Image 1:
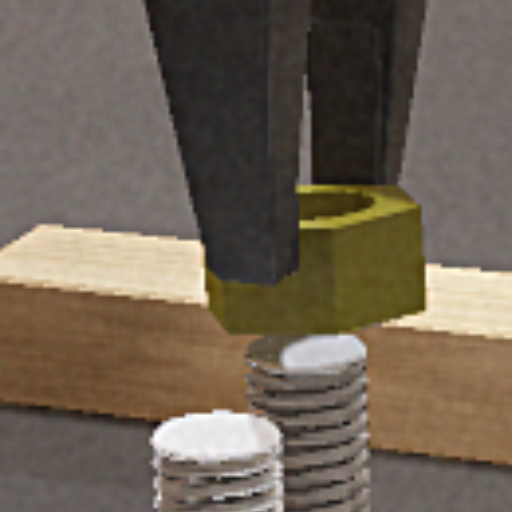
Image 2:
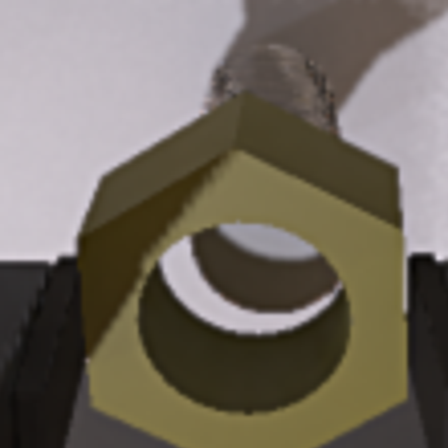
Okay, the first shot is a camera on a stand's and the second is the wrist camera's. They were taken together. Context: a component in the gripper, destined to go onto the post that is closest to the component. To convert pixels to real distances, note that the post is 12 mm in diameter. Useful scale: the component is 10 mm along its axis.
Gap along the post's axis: 3.3 mm
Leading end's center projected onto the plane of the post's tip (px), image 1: (317, 343)
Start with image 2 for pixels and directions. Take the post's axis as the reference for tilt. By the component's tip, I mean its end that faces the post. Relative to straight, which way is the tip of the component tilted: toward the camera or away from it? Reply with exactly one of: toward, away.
toward
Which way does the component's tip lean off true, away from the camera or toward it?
Toward
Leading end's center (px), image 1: (316, 311)
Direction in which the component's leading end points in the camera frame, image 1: [0.08, 0.97, 0.23]
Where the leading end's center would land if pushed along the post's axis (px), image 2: (254, 229)
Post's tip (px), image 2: (274, 238)
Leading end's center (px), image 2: (254, 247)
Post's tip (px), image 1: (305, 347)
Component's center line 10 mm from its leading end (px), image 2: (244, 319)
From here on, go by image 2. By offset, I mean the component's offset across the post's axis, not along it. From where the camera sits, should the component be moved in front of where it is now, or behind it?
behind
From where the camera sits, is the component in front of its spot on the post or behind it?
in front
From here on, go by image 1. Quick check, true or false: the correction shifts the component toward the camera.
True
